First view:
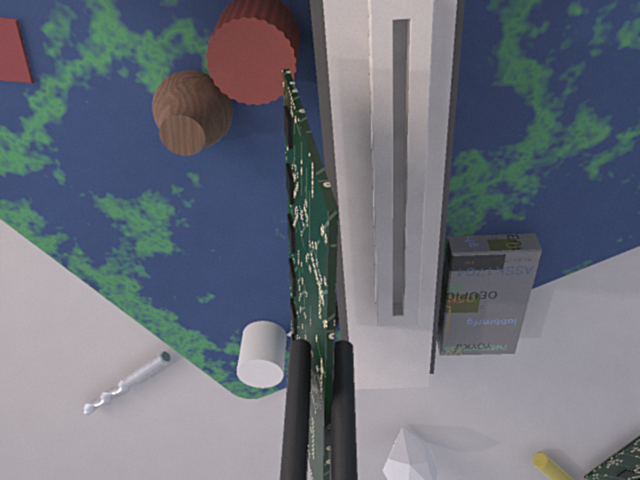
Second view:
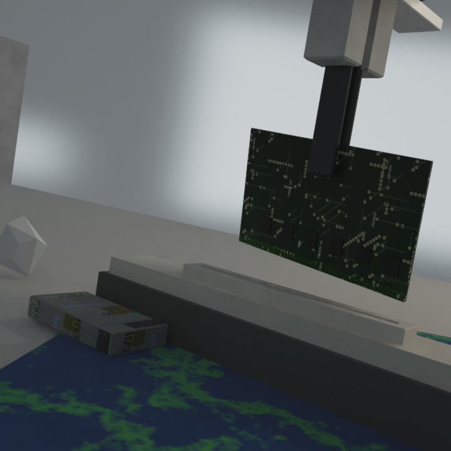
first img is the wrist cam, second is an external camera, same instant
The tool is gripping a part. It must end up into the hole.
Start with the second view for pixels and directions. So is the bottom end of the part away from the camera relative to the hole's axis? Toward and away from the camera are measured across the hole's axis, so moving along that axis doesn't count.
Yes

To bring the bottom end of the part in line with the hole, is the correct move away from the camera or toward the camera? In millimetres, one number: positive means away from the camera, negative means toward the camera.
-30

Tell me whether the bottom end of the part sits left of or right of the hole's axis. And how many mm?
Right, 9 mm

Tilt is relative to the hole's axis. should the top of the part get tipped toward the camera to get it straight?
no

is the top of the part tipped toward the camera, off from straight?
yes

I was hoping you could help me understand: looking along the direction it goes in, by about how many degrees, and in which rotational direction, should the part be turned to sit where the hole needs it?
5° counterclockwise

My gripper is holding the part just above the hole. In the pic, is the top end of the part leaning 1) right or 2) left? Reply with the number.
2

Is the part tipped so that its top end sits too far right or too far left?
left
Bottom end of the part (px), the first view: (290, 238)
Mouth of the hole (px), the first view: (399, 198)
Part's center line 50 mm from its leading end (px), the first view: (319, 378)
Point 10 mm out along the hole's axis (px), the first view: (403, 220)
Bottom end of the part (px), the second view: (312, 268)
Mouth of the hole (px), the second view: (287, 290)
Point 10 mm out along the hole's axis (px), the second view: (292, 268)
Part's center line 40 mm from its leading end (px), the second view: (324, 186)
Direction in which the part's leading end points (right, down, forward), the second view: [-0.09, 0.96, 0.27]
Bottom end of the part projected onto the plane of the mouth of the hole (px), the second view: (309, 283)
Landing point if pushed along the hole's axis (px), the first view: (292, 221)

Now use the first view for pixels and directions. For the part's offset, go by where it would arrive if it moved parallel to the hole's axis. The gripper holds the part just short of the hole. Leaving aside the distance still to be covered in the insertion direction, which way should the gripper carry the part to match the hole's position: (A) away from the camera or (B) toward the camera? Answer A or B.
B

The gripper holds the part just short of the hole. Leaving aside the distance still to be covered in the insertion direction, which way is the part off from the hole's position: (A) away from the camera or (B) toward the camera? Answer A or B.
A
